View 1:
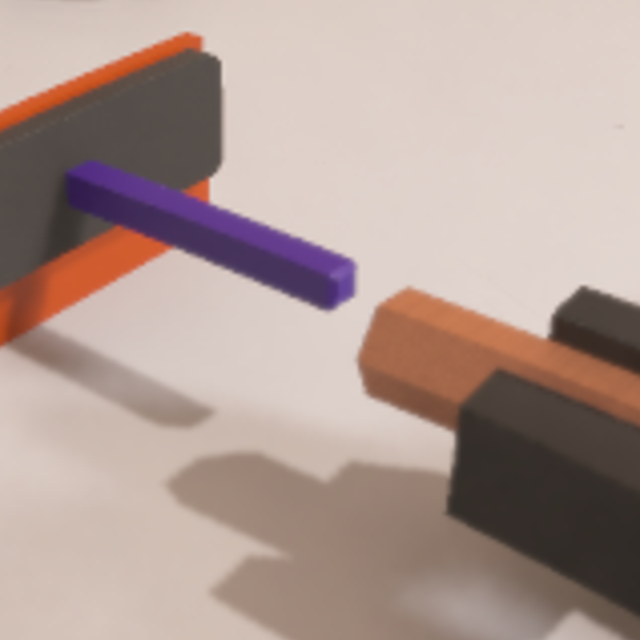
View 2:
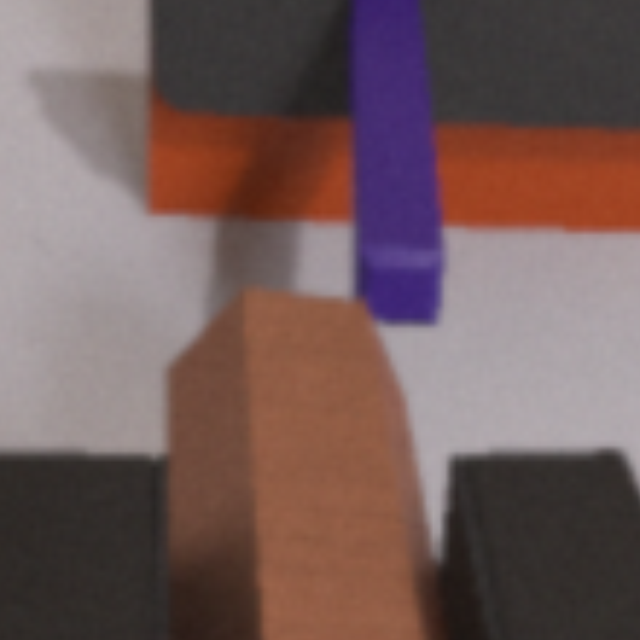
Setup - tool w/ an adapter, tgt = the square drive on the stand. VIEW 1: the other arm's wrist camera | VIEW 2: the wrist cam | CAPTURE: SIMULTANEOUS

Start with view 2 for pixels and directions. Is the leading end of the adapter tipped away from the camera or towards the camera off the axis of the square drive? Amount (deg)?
Towards, 1°
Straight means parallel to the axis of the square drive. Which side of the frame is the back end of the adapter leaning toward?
Right
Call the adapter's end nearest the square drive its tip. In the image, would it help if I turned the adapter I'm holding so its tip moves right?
Yes
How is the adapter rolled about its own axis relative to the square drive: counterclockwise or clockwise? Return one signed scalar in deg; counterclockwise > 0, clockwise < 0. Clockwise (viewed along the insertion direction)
-7
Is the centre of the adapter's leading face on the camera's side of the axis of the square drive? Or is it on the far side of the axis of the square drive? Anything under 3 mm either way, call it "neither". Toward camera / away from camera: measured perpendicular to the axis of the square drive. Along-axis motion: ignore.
neither
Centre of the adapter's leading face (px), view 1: (385, 340)
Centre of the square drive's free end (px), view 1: (346, 288)
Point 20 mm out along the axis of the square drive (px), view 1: (465, 339)
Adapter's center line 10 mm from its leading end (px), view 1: (450, 366)
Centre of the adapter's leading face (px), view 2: (286, 379)
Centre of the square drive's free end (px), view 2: (398, 294)
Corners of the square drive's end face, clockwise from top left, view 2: (363, 260), (438, 263), (432, 326), (359, 323)
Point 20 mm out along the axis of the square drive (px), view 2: (406, 456)
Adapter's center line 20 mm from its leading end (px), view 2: (303, 573)
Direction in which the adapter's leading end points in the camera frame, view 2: [0.00, -0.32, 0.95]
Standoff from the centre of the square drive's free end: 12.2 mm
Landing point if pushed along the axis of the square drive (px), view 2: (291, 286)
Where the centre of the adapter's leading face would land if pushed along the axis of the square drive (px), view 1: (313, 308)
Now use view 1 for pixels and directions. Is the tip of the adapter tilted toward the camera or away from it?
toward
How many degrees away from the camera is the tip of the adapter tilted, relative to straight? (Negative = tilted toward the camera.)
-4°
